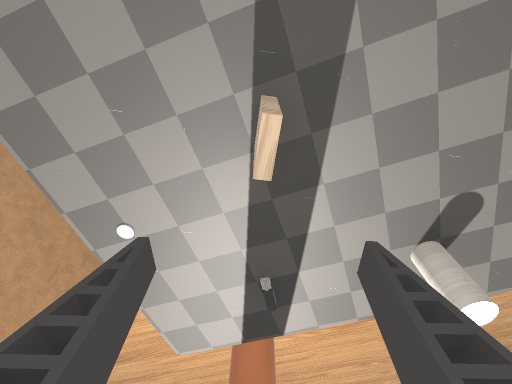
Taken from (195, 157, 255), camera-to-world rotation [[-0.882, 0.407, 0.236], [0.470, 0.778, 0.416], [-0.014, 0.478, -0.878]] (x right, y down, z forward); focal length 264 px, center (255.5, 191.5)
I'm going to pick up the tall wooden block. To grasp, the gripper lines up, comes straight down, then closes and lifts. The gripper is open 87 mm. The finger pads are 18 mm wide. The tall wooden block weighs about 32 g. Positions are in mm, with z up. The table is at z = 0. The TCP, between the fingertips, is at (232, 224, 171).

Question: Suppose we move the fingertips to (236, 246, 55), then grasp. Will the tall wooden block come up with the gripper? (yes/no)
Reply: no

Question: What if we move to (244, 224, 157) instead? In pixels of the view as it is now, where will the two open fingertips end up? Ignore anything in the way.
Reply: (143, 242) and (326, 246)

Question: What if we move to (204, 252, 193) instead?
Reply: (241, 321) and (481, 326)

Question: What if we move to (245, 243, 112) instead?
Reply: (187, 219) and (320, 221)

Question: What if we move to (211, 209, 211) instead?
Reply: (121, 295) and (481, 302)

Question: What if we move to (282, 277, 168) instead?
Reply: (143, 347) and (300, 350)

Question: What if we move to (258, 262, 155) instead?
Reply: (169, 296) and (326, 300)

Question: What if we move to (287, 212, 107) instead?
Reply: (110, 205) and (241, 207)

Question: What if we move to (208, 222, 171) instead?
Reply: (198, 228) and (420, 232)
